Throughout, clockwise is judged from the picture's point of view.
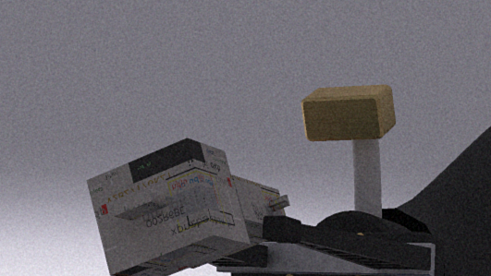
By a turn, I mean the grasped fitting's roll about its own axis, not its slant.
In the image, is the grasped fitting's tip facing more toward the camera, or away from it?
Toward
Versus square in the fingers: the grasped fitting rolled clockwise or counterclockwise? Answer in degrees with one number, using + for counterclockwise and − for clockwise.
20
